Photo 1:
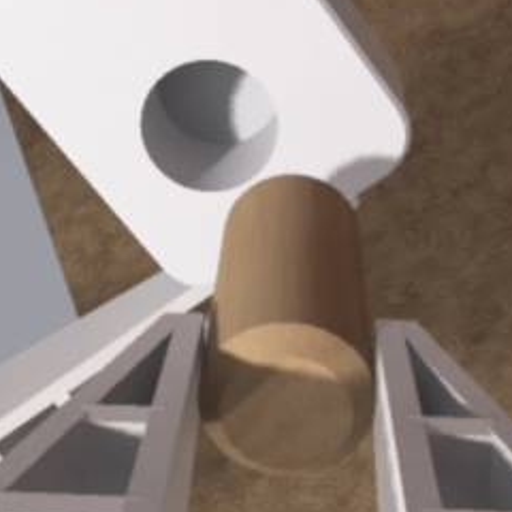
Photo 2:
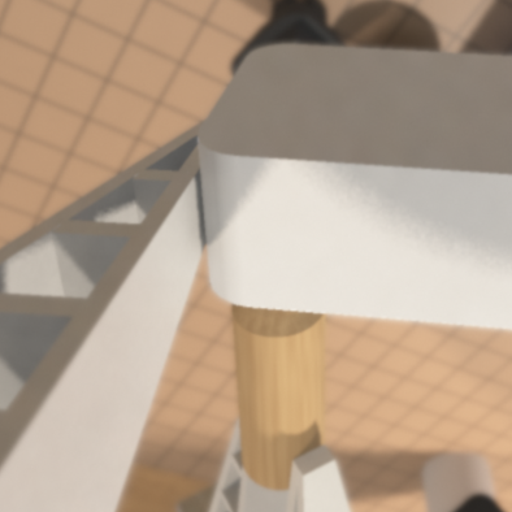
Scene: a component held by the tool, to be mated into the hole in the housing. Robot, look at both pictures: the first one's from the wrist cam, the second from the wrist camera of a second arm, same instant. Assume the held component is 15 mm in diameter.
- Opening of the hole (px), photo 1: (209, 127)
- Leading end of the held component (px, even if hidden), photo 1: (292, 231)
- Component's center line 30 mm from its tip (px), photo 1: (287, 367)
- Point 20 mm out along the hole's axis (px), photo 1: (194, 189)
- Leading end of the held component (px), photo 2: (278, 293)
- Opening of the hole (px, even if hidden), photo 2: (351, 240)
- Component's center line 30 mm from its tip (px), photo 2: (282, 429)
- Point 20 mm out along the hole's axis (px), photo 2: (348, 346)
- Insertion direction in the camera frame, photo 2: [0.02, -0.90, -0.43]
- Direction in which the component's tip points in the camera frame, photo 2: [0.02, -0.90, -0.43]
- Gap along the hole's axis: 14 mm
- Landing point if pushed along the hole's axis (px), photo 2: (275, 219)
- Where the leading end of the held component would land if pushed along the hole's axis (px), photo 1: (293, 184)

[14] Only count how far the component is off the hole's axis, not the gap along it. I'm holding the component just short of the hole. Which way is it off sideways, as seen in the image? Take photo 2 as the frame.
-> Left.

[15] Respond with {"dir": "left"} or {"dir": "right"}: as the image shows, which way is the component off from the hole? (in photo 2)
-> {"dir": "left"}

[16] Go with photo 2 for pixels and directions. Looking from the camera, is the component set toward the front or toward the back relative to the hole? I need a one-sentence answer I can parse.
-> It is set toward the back.

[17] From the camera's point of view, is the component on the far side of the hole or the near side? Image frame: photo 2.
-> The far side

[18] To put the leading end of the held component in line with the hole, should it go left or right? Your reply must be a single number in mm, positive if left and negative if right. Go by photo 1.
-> 11
